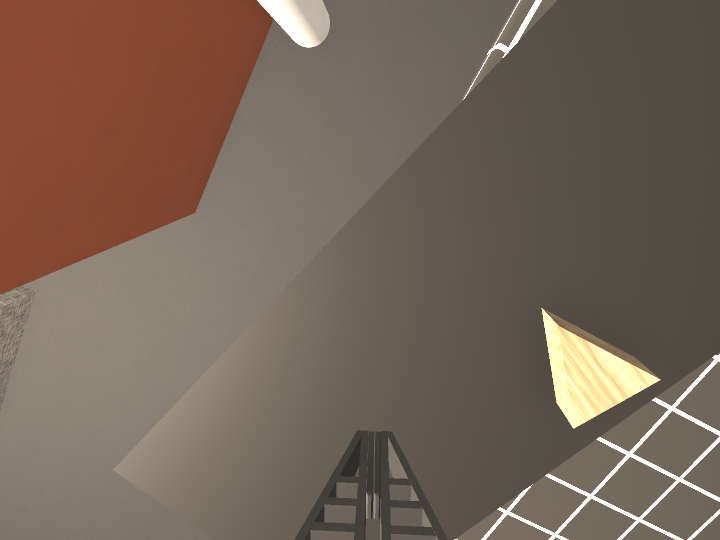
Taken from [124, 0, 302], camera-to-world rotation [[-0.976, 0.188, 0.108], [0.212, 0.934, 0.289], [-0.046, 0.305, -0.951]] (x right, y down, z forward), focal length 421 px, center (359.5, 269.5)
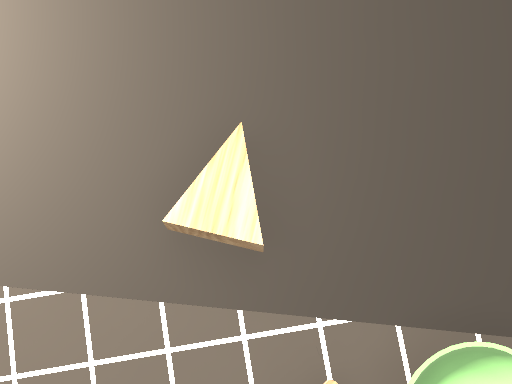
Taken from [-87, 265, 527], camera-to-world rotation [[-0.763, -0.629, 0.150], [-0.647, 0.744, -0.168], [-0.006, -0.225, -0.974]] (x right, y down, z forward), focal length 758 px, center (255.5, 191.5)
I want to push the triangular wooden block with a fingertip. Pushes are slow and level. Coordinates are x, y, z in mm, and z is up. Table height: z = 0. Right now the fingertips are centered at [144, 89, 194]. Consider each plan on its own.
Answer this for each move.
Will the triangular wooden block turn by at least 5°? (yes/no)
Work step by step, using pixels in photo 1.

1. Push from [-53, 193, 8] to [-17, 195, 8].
Center of mass: [587, 367]
Path: [661, 346] to [611, 356]
The line of the push goes through the center of mass.
The fingertip meets that side 47° from head-on, so it slides along it, and the force ends up left of the center of mass.
That turns it clockwise.
Answer: yes

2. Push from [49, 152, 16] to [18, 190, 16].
Center of mass: [587, 367]
Path: [520, 325] to [568, 363]
Looking along the push, its line passes 6 mm right of the center of mass.
The fingertip meets that side 53° from head-on, so it slides along it, and the force ends up left of the center of mass.
That turns it clockwise.
Answer: yes

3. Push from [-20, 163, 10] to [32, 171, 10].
Center of mass: [587, 367]
Path: [615, 319] to [544, 341]
Looking along the push, its line passes 29 mm right of the center of mass.
Pushing on the right turns it counterclockwise.
Answer: yes

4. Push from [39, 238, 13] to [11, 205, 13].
Center of mass: [587, 367]
Path: [544, 418] to [577, 377]
Looking along the push, its line passes 1 mm right of the center of mass.
The fingertip meets that side 47° from head-on, so it slides along it, and the force ends up right of the center of mass.
That turns it counterclockwise.
Answer: yes

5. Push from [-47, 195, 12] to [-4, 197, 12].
Center of mass: [587, 367]
Path: [657, 352] to [597, 364]
Looking along the push, its line passes 1 mm left of the center of mass.
The fingertip meets that side 47° from head-on, so it slides along it, and the force ends up left of the center of mass.
That turns it clockwise.
Answer: yes
